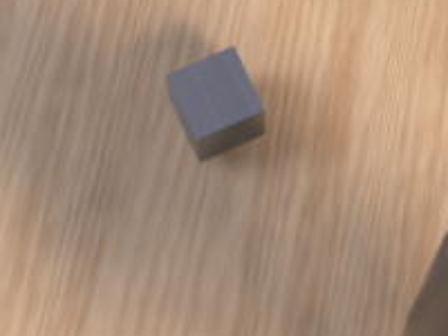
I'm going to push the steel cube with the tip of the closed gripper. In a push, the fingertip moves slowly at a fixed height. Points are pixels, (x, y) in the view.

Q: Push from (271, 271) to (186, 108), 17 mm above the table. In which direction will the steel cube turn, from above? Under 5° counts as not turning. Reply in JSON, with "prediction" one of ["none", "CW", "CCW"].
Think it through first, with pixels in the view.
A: In the view, it goes mostly up.
The center of mass is at (216, 105). Projected to the push's height, it's at (215, 99).
The push's line passes left of the center of mass.
Pushing up, left of the center of mass, turns it clockwise.
Answer: {"prediction": "CW"}
